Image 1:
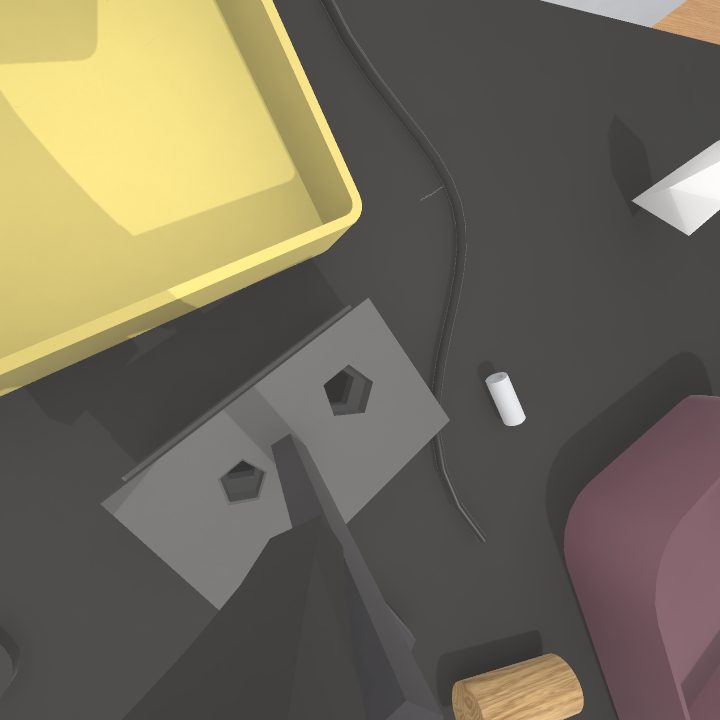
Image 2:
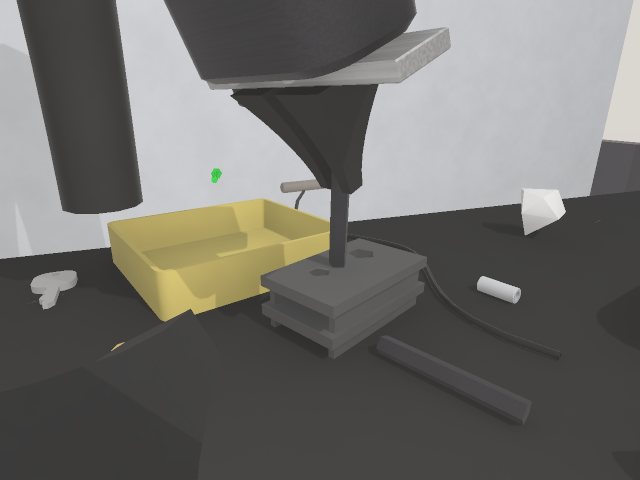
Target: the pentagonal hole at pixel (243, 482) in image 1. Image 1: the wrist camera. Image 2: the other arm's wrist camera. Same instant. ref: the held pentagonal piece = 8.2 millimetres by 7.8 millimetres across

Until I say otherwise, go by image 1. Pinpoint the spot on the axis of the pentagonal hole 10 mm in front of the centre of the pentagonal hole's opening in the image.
(245, 501)
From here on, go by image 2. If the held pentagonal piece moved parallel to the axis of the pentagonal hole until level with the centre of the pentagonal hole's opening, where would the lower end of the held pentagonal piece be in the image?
(337, 265)
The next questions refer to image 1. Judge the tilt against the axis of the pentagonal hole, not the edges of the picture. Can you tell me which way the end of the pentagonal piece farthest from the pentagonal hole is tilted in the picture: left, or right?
Left
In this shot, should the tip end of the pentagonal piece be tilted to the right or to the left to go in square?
It should be tilted to the left.
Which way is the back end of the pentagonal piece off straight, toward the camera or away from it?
Away from the camera, by 7°.
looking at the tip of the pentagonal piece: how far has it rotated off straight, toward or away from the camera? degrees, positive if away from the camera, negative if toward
-7°
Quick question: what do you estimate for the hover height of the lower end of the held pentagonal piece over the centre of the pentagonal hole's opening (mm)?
1
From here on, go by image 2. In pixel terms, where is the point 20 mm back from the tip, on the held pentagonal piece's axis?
(339, 225)
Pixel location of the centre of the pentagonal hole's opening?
(319, 271)
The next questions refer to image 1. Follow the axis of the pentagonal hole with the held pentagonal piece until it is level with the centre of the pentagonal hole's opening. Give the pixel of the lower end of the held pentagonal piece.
(287, 450)
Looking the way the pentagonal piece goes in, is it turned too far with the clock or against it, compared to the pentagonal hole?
With it
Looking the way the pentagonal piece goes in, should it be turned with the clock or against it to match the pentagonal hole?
Against it
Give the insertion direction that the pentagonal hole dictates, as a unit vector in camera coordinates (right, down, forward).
[-0.37, -0.03, 0.93]
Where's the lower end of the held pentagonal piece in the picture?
(287, 450)
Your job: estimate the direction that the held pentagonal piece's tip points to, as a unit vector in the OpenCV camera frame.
[-0.35, -0.16, 0.92]
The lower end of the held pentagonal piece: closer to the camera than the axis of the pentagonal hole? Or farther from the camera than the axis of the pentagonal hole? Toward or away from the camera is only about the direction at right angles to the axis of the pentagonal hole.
closer
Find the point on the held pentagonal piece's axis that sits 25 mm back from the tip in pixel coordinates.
(310, 512)
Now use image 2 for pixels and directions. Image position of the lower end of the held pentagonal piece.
(337, 263)
